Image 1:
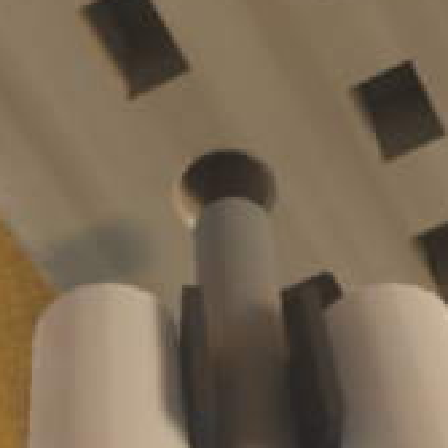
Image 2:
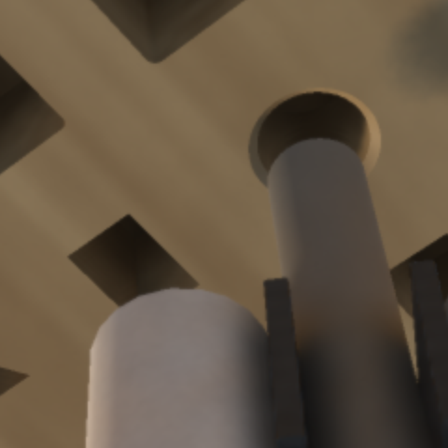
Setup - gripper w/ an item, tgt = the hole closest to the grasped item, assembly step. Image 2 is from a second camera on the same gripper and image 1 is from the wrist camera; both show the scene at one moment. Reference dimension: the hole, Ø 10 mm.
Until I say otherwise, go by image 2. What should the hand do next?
Shift the item 1 mm to the far side. Then push it straight in.
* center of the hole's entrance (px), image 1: [224, 193]
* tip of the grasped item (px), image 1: [231, 230]
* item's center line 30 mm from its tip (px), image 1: [248, 408]
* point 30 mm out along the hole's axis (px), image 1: [239, 357]
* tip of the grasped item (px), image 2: [316, 180]
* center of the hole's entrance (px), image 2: [314, 146]
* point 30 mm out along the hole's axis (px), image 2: [358, 355]
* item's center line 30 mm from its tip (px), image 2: [362, 406]
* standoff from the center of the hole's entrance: 7 mm
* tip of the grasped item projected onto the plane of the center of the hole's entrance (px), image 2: [308, 140]
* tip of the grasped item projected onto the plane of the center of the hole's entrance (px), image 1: [228, 198]
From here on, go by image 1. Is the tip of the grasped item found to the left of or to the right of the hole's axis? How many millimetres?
0 mm
